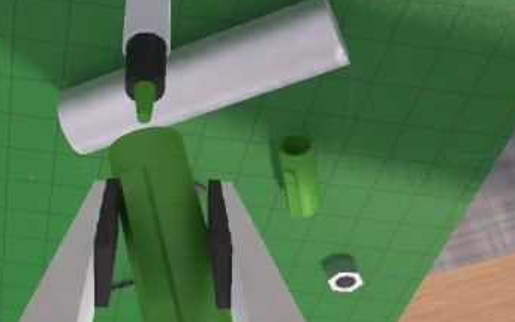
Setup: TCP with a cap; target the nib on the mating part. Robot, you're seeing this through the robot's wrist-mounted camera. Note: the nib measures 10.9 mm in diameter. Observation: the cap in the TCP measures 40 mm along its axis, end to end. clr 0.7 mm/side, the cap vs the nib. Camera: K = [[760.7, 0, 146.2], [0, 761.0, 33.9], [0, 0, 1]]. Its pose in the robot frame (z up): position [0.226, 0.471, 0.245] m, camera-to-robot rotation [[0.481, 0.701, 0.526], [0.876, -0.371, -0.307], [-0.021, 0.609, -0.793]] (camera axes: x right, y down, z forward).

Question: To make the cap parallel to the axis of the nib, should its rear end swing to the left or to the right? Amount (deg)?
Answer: Left, 13.9°

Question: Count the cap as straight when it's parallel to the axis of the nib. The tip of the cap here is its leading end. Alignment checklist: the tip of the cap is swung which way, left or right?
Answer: left

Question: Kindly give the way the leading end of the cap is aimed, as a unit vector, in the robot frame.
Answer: [-0.38, -0.05, -0.92]

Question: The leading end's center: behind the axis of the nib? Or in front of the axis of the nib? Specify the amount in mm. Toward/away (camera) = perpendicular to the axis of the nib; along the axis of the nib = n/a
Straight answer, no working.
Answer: In front, 13.4 mm

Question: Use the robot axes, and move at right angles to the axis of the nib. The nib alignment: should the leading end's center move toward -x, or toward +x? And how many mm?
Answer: +x, 11.5 mm

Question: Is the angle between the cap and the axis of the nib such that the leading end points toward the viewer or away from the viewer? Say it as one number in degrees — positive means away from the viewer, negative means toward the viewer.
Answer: -18.3

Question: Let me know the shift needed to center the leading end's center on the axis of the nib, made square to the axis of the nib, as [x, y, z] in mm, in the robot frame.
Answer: [11.5, -7.0, 0.0]
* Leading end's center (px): (144,144)
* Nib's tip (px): (144,118)
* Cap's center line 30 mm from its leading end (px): (180,293)
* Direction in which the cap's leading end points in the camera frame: [-0.21, -0.81, 0.55]
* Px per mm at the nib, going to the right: 4.3
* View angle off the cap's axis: 64.9°
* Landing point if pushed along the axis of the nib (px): (146,75)
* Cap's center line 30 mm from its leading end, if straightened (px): (140,273)
